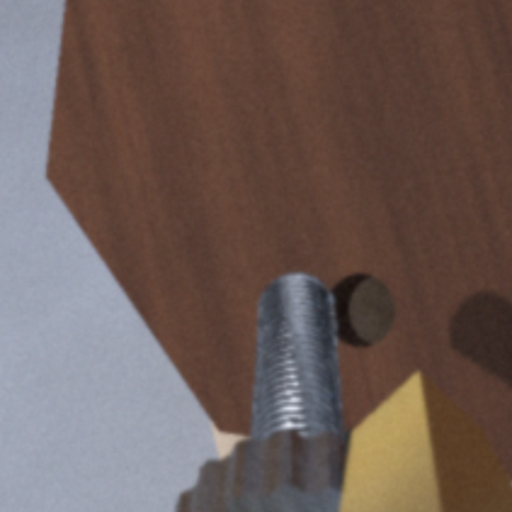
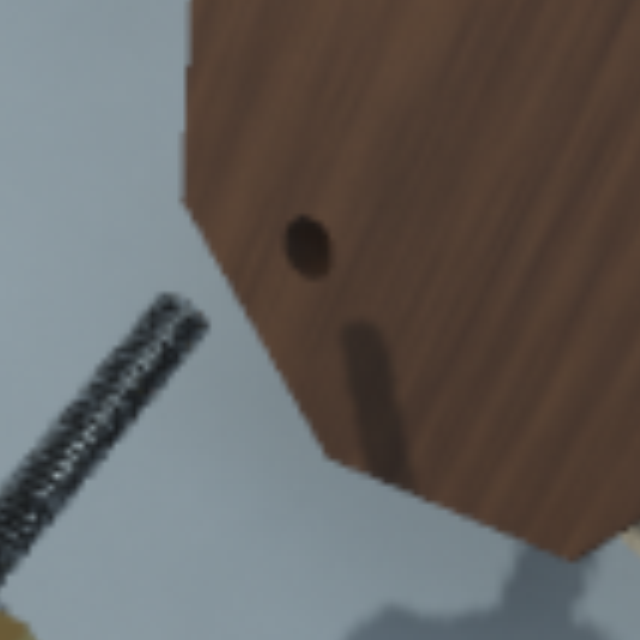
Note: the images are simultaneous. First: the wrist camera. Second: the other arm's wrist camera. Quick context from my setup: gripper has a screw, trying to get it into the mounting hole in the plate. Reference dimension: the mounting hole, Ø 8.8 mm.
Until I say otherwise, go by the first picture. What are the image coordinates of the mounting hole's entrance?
(360, 310)
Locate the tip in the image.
(296, 307)
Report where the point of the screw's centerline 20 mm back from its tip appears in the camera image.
(297, 395)
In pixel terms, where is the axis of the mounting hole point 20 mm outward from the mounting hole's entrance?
(293, 310)
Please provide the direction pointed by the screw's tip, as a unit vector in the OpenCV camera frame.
[0.00, -0.30, 0.95]
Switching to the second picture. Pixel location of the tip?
(184, 312)
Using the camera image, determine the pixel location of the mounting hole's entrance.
(308, 248)
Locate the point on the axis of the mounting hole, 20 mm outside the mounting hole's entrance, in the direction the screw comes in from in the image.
(202, 285)
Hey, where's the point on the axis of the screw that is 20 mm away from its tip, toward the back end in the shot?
(86, 432)
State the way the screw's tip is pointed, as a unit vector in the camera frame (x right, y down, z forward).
[0.50, -0.68, 0.54]
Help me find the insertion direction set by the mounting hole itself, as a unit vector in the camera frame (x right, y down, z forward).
[0.58, -0.19, 0.79]
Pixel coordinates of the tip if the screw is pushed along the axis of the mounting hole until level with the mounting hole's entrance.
(321, 263)
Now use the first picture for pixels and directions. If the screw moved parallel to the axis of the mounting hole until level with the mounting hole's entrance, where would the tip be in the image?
(382, 306)
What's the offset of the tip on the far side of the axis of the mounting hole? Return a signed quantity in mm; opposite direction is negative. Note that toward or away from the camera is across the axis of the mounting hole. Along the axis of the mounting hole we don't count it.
-2.8
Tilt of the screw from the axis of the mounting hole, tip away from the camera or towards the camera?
away
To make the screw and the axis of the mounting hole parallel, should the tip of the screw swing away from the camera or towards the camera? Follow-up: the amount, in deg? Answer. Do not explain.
23 deg towards
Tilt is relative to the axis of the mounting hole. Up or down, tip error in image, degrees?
Up 23°
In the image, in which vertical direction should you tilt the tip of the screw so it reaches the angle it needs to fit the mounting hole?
Down
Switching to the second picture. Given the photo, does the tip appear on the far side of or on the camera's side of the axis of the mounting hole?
camera's side
